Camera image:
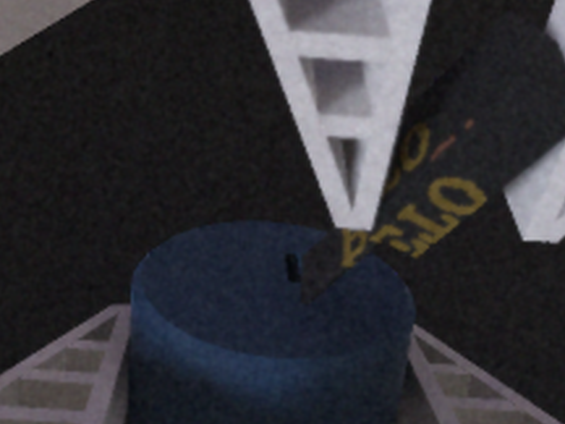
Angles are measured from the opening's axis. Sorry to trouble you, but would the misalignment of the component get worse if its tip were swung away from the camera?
Yes
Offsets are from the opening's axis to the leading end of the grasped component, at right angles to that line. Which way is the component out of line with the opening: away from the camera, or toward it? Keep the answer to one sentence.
It is out of line toward the camera.
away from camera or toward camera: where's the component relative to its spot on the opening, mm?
toward camera, 10.8 mm
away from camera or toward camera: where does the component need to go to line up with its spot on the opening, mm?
away from camera, 10.8 mm
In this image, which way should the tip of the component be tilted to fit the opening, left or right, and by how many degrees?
Right, 29 degrees
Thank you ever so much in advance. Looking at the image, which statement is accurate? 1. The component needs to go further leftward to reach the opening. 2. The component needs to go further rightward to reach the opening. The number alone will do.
1
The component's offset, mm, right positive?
2.3 mm
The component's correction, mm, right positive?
-2.3 mm
